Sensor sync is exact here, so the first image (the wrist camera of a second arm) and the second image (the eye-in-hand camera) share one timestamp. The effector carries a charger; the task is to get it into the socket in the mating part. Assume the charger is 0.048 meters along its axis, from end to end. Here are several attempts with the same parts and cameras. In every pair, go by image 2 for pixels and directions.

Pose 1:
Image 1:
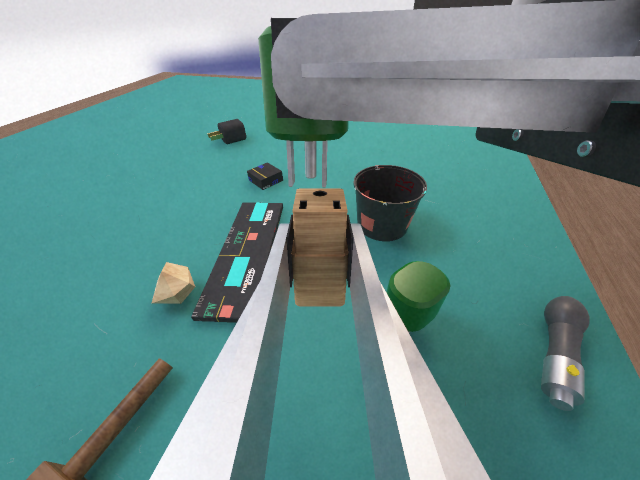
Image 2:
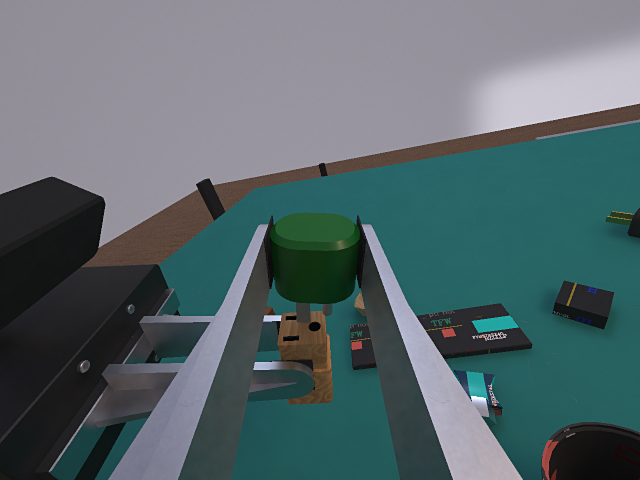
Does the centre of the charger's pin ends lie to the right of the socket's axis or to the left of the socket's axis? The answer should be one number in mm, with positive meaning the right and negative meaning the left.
7
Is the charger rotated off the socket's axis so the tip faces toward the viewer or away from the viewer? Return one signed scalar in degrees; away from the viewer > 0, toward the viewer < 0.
1
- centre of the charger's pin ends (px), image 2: (315, 312)
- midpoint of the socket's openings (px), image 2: (302, 327)
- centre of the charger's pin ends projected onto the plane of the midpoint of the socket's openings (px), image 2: (316, 319)
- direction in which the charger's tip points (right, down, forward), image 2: [-0.01, 0.86, 0.51]
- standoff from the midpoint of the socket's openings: 5 mm

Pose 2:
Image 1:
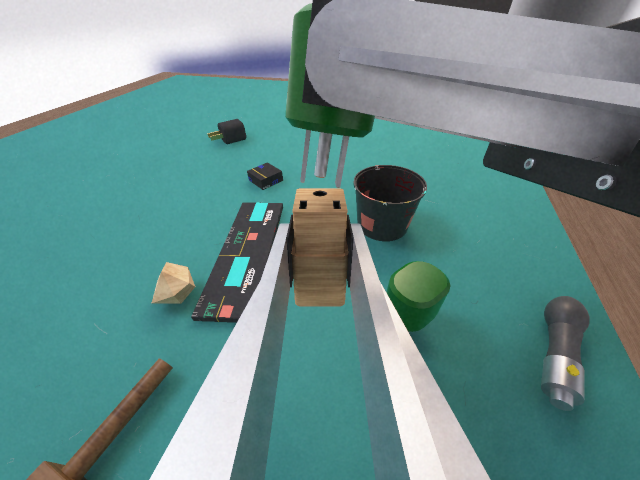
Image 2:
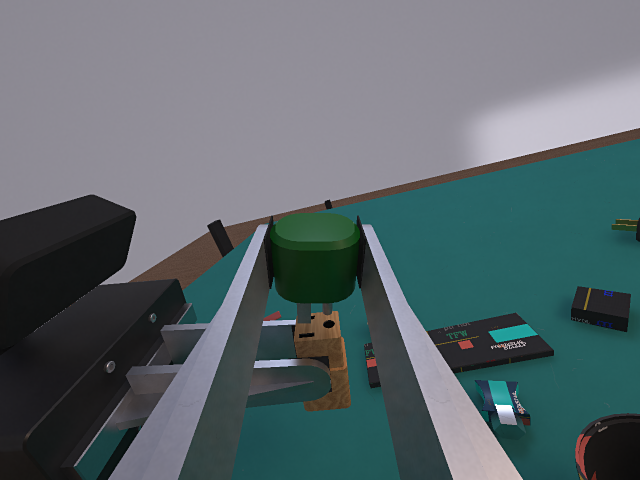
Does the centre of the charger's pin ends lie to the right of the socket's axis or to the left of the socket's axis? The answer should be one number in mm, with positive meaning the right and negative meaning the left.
0
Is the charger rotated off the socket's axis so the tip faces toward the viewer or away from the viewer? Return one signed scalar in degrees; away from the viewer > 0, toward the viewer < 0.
9
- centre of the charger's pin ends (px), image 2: (315, 312)
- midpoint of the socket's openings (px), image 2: (317, 325)
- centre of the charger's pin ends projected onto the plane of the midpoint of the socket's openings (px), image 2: (317, 325)
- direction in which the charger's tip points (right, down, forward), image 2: [-0.01, 0.86, 0.51]
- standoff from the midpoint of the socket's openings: 8 mm

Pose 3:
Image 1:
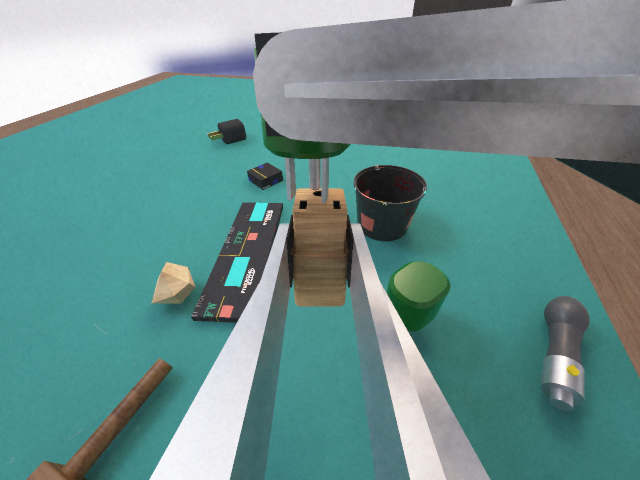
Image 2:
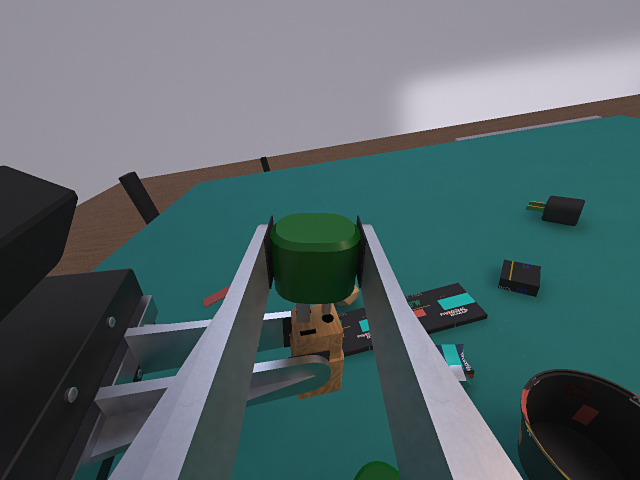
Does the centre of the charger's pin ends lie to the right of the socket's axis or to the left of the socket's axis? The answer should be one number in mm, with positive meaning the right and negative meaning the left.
-1
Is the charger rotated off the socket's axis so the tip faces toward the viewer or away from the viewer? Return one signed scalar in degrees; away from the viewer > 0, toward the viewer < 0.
0
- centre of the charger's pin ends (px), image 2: (314, 311)
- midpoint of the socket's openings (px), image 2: (316, 319)
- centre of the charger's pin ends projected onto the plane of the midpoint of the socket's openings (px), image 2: (314, 314)
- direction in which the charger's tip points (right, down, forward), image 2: [-0.02, 0.85, 0.53]
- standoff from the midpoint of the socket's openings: 2 mm

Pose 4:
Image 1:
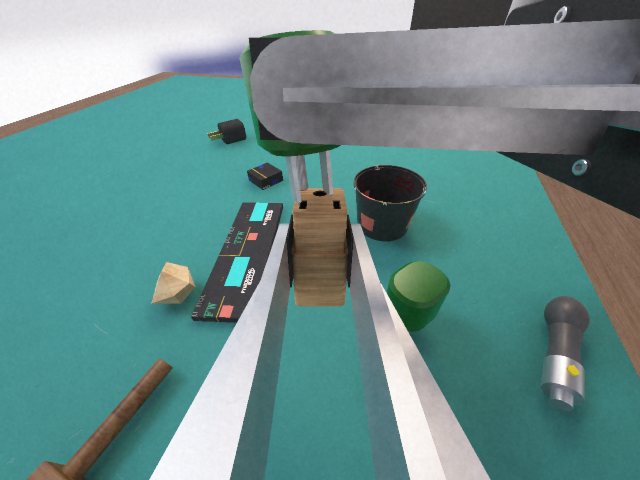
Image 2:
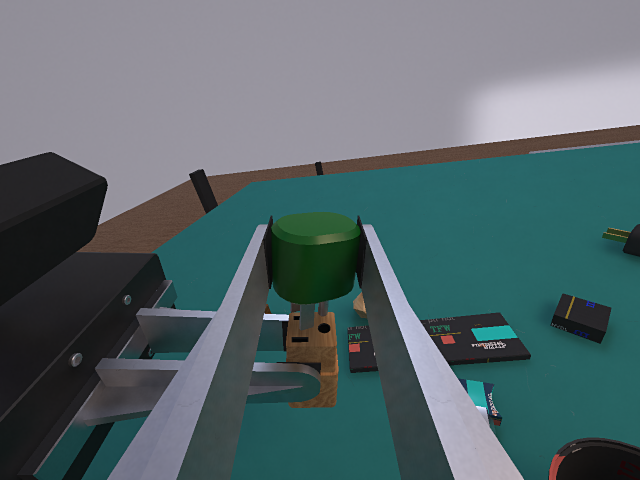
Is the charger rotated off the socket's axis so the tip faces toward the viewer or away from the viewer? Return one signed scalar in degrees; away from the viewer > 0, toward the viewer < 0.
-6
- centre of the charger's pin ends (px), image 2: (311, 316)
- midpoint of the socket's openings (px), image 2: (311, 328)
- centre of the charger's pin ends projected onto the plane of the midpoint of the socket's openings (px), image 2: (311, 320)
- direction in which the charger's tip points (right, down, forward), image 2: [-0.06, 0.91, 0.42]
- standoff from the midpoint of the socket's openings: 3 mm

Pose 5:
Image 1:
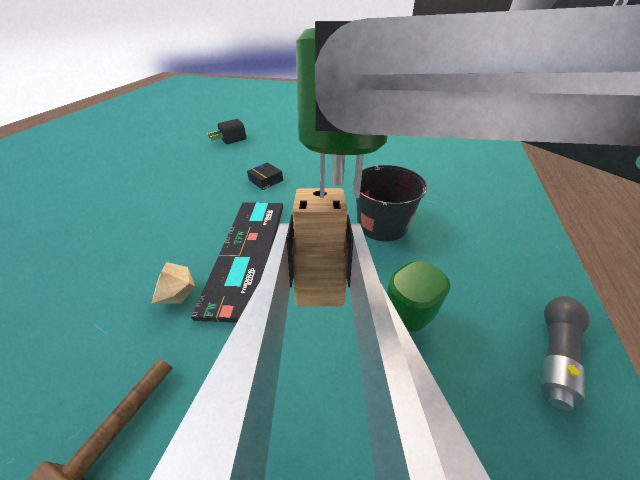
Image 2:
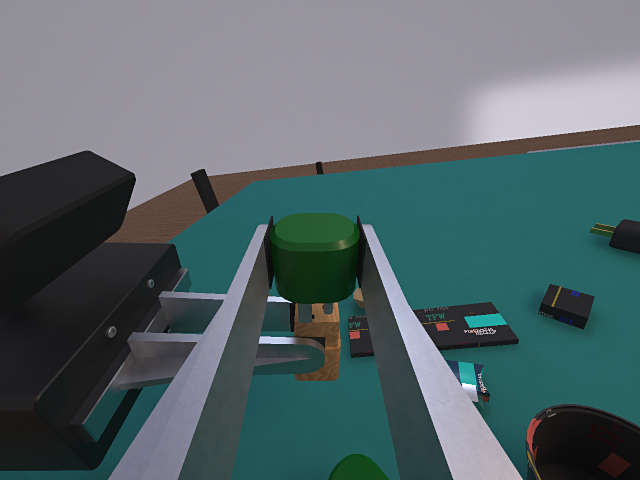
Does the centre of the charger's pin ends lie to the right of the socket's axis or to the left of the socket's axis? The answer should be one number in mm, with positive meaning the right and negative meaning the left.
0
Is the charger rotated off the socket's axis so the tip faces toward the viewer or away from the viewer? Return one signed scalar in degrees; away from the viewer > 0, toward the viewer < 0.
1
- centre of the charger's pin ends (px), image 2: (316, 311)
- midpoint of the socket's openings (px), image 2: (316, 307)
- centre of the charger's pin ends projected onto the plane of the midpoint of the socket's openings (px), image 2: (316, 317)
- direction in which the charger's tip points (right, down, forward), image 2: [0.01, 0.85, 0.52]
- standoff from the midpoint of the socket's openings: 4 mm

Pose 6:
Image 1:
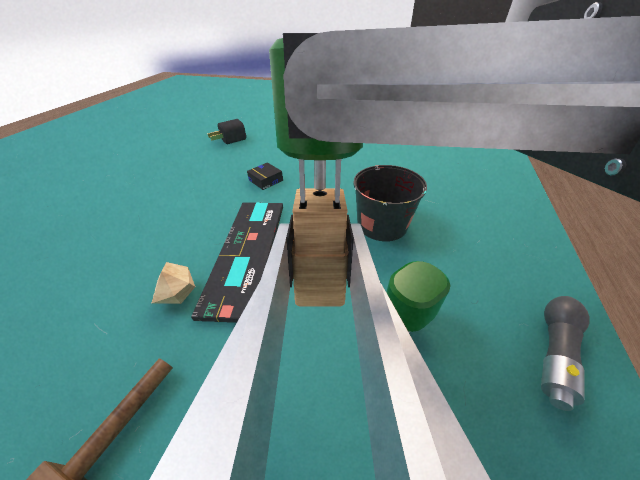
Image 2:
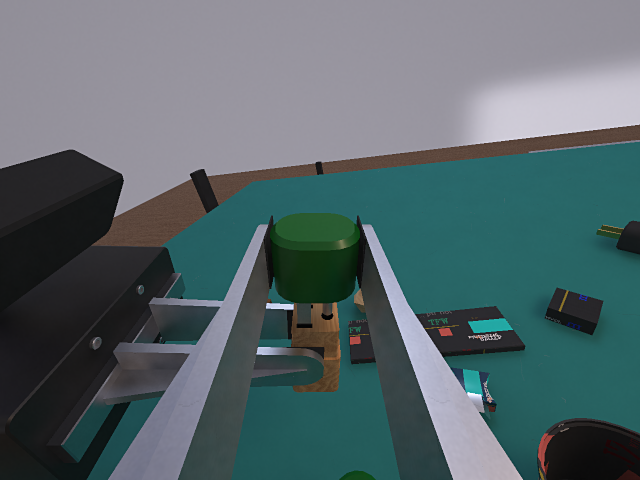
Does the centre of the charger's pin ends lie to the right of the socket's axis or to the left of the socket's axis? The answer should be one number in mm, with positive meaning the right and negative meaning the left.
0
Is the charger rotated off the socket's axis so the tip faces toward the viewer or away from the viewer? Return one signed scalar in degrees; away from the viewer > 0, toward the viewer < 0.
0
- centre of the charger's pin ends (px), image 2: (315, 312)
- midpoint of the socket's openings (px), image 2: (315, 315)
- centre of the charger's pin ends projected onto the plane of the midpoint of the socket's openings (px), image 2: (315, 315)
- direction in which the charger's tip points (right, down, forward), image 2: [-0.01, 0.86, 0.51]
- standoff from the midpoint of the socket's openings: 2 mm
